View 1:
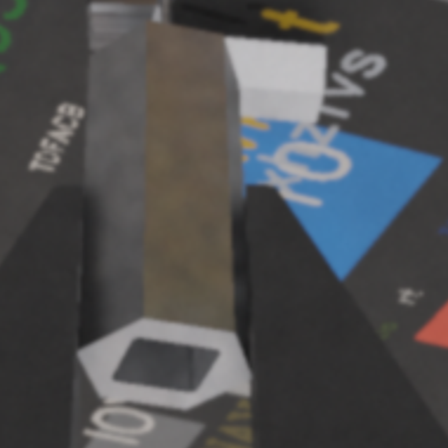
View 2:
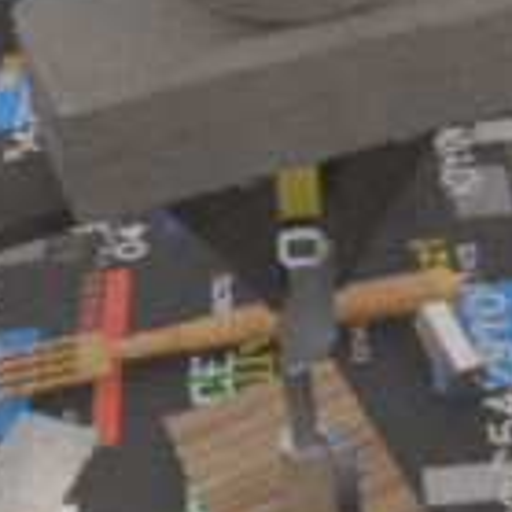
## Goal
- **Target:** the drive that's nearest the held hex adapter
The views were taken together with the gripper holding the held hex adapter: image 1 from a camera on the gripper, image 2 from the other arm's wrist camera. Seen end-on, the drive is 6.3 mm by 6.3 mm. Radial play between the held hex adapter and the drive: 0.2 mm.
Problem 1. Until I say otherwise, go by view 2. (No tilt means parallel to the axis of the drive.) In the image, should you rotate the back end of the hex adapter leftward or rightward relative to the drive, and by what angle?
Leftward, 3°
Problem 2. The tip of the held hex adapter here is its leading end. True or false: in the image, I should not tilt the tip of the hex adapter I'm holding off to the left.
True
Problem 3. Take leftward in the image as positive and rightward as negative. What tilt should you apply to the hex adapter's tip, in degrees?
-3°
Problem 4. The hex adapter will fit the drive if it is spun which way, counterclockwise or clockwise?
counterclockwise
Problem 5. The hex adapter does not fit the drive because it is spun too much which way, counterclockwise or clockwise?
clockwise
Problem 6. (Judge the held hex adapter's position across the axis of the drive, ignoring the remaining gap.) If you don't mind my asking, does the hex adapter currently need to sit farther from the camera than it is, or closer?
closer
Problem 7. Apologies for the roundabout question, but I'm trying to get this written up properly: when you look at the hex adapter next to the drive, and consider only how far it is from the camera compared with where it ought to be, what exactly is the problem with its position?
It's too far from the camera
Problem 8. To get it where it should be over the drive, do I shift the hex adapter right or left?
left
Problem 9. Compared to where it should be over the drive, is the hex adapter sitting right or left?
right
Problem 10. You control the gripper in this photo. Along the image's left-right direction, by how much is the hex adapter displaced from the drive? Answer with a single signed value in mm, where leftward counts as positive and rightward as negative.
-3.7 mm
